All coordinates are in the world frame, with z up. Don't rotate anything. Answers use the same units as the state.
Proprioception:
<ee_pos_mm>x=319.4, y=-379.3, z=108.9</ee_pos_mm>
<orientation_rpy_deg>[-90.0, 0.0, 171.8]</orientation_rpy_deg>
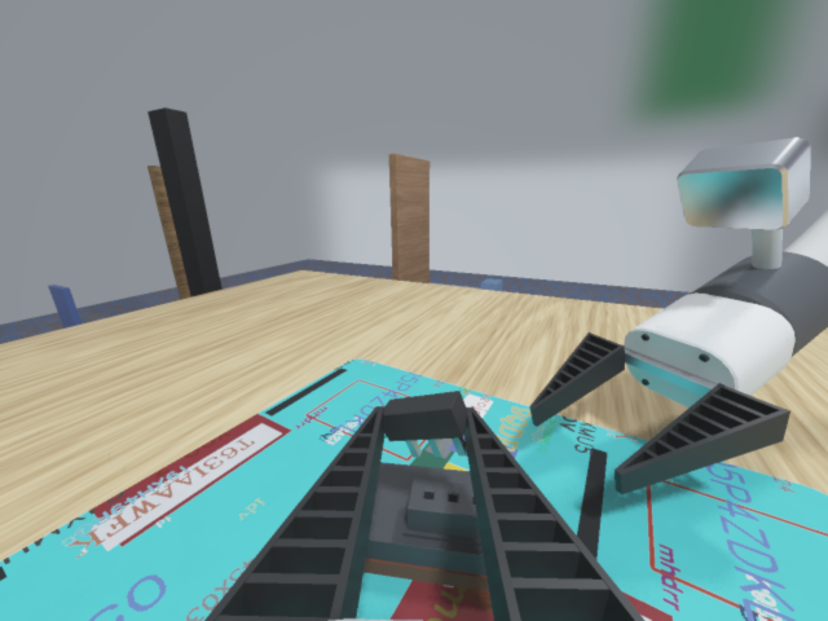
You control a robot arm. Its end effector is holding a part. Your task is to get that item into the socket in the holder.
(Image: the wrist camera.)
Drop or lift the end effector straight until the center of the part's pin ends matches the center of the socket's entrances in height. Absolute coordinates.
x=319.4, y=-379.3, z=79.7

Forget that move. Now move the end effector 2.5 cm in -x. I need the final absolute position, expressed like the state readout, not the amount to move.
x=294.4, y=-379.3, z=108.9

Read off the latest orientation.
[-90.0, 0.0, 171.8]
